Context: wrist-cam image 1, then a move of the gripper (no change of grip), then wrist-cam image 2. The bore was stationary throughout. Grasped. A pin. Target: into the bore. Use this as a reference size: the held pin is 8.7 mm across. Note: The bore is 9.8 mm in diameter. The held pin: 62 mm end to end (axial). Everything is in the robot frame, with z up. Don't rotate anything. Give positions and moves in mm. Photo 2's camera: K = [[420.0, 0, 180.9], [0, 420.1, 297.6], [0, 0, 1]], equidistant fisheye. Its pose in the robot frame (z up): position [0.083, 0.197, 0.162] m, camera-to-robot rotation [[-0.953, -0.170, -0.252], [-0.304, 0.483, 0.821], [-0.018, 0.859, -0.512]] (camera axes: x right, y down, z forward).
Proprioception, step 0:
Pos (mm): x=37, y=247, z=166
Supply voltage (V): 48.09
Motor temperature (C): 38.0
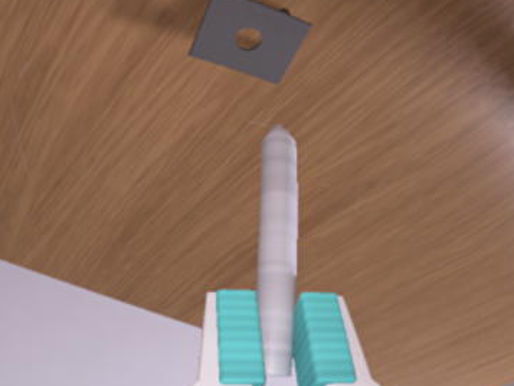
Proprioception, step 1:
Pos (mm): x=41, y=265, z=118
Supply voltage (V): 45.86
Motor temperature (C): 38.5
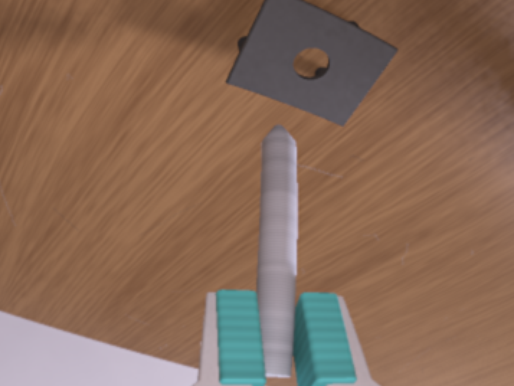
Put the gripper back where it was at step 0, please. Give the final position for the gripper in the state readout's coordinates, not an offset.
x=37, y=247, z=166
